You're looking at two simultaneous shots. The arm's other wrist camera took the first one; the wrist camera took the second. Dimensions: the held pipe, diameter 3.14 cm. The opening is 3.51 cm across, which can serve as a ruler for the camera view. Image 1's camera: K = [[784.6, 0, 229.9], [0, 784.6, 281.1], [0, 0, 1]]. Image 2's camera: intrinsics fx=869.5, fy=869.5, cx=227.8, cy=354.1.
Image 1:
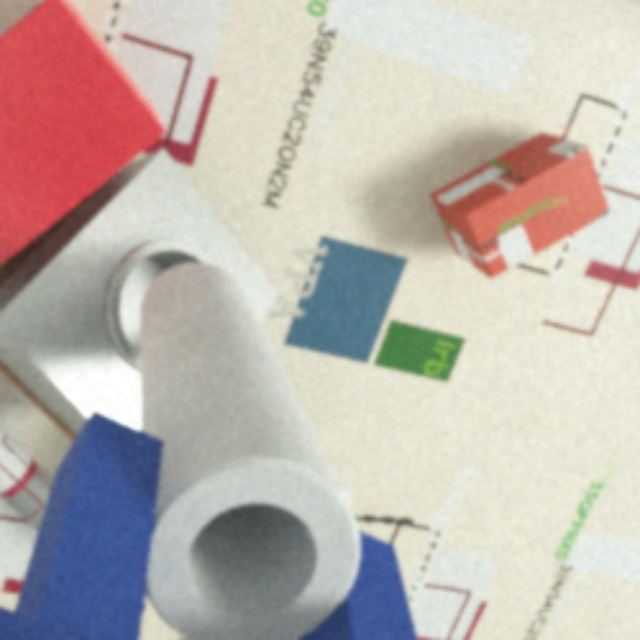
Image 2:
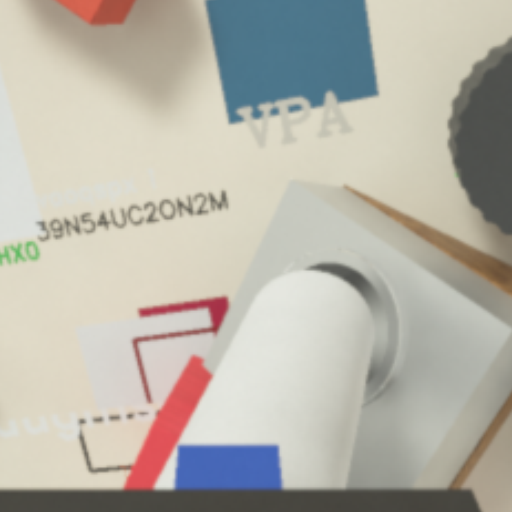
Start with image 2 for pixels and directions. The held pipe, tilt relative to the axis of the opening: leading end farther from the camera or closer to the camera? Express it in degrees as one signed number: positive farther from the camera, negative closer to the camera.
24
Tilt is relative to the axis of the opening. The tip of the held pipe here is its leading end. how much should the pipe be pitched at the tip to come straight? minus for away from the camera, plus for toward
+24°
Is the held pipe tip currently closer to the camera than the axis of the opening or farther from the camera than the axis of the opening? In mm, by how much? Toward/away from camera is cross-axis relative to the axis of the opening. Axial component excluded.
2.4 mm closer
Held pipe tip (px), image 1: [194, 316]
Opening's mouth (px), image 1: [174, 309]
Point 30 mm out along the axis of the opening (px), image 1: [231, 305]
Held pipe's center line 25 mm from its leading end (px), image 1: [201, 345]
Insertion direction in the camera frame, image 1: [-0.57, 0.06, 0.82]
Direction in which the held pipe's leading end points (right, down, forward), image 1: [-0.11, -0.25, 0.96]
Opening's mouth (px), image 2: [328, 330]
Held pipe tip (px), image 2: [310, 330]
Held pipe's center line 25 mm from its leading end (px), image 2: [293, 376]
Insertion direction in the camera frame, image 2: [0.65, -0.06, 0.76]
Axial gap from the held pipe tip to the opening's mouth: 11.4 mm
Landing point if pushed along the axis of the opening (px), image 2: [335, 328]
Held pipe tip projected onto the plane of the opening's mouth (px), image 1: [174, 317]
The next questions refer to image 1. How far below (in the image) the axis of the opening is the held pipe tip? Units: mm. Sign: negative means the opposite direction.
2.4
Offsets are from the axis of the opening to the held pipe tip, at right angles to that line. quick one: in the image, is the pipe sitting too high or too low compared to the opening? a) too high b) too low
b
